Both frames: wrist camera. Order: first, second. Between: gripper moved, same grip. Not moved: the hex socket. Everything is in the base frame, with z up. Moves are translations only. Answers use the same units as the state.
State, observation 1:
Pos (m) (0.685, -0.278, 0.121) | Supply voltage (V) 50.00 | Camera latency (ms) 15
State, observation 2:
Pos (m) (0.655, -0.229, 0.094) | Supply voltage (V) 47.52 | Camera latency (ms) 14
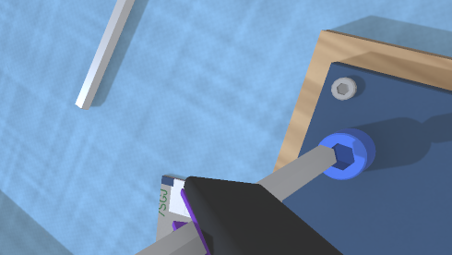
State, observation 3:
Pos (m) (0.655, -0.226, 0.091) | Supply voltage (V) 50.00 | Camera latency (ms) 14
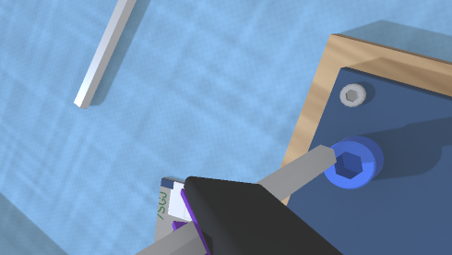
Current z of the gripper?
0.091 m

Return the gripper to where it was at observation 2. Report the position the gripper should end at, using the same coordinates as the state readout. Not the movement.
(0.655, -0.229, 0.094)
